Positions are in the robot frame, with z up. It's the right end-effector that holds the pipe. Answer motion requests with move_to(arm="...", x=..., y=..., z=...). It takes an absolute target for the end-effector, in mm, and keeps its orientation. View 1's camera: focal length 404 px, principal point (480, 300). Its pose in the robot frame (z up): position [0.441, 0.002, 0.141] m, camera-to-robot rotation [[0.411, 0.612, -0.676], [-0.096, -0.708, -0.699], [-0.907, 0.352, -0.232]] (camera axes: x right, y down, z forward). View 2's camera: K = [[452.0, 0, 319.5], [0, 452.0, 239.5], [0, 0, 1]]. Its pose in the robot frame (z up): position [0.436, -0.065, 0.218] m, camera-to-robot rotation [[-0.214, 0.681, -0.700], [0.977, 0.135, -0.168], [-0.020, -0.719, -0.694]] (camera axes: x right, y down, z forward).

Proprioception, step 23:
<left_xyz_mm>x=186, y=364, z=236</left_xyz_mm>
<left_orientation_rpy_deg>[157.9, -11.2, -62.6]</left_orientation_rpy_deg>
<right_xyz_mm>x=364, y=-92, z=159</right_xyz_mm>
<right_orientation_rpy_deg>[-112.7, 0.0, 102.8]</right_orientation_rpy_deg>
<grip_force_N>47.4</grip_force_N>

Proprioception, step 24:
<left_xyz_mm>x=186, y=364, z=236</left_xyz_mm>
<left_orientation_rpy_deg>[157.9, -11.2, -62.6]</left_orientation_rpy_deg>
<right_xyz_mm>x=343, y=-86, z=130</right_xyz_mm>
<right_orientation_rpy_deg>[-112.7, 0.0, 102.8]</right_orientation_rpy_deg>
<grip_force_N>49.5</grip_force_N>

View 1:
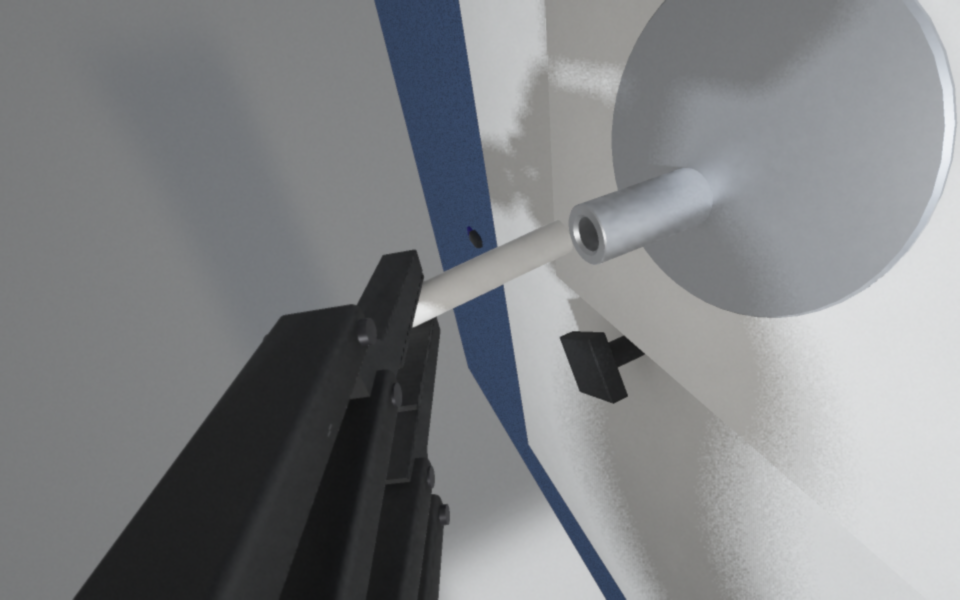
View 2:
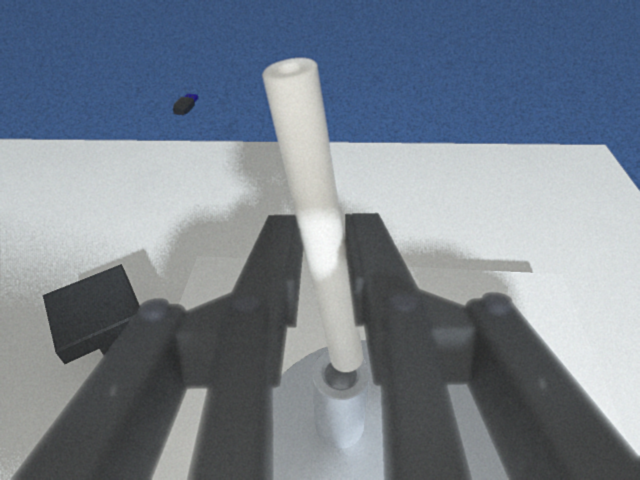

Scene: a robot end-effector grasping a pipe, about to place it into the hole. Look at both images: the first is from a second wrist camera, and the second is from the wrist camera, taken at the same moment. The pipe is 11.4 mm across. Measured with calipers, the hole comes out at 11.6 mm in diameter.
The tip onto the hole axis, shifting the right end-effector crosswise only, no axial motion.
move_to(arm="right", x=344, y=-88, z=130)
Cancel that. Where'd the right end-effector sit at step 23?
x=364, y=-92, z=159
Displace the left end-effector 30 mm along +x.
move_to(arm="left", x=216, y=364, z=236)
